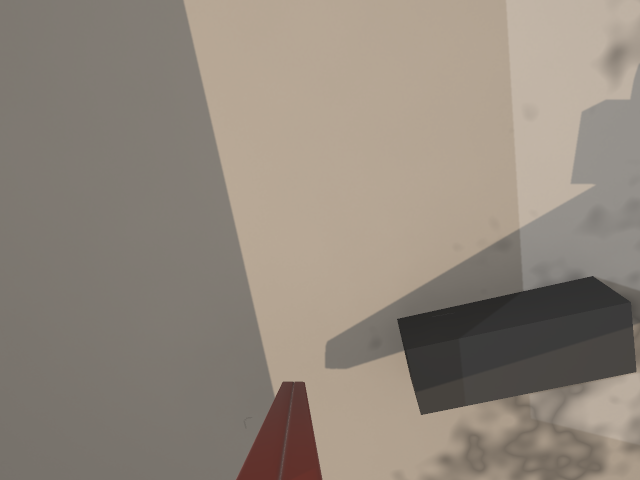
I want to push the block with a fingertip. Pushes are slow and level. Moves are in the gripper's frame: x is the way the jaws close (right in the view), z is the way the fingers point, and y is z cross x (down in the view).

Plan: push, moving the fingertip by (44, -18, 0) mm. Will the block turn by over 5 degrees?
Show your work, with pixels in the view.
The push goes from (294, 392) to (448, 340).
In the view, it goes mostly right.
The center of mass is at (509, 343).
The push's line passes above the center of mass.
Pushing right, above the center of mass, turns it clockwise.
Answer: Yes

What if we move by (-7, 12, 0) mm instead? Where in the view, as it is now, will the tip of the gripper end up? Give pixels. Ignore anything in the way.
(272, 425)
